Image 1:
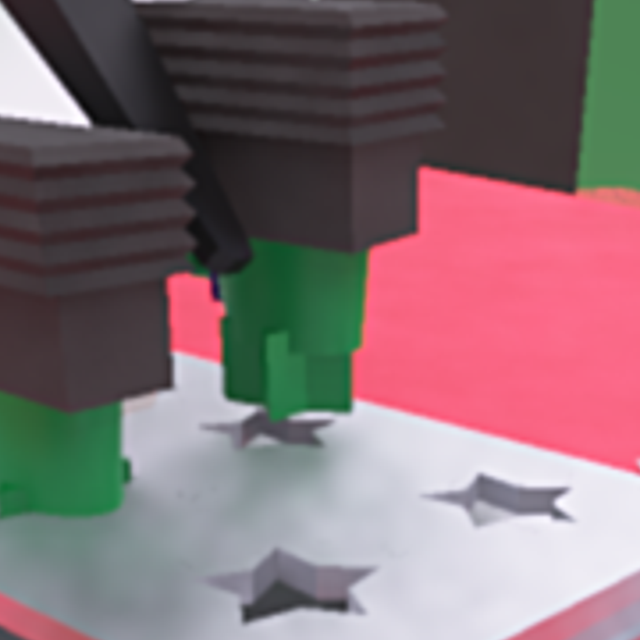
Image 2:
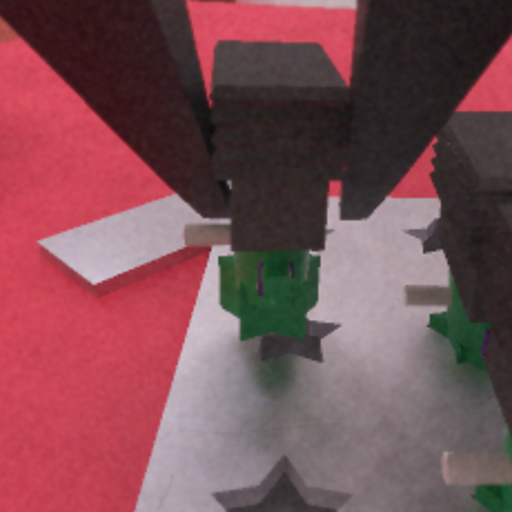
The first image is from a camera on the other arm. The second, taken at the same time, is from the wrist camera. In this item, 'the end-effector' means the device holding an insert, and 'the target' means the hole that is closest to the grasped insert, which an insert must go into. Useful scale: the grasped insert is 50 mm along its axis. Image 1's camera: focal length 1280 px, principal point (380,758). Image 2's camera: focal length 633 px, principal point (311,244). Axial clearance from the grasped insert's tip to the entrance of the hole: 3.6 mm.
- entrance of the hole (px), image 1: (270,430)
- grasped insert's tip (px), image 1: (295,401)
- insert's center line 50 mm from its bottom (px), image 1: (283,4)
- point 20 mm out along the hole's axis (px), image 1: (267,286)
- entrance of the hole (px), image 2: (290,334)
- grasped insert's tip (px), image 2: (269,316)
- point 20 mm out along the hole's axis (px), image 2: (289,247)
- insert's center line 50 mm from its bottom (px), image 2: (275,62)
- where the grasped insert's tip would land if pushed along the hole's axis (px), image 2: (270,330)
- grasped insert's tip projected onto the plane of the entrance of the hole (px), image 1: (296,425)
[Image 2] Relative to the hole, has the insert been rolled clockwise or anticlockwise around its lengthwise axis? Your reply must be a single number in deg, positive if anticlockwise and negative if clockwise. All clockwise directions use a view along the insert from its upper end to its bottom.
6.9
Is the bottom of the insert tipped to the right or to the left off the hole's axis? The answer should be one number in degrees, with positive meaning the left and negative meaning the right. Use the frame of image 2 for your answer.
2.5
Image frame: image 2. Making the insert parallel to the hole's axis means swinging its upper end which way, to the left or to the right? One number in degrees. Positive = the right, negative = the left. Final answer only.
-2.5
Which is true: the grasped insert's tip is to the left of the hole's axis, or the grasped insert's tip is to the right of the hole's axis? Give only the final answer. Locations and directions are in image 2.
left
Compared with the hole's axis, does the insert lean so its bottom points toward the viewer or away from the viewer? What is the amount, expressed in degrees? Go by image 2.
toward, 0.6°
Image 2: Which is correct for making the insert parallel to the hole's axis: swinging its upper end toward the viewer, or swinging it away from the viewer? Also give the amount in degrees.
toward, 0.6°
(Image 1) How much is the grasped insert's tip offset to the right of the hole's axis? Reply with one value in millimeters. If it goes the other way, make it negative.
4
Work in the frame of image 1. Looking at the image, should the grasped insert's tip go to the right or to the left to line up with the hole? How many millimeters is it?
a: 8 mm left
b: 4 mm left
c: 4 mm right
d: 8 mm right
b
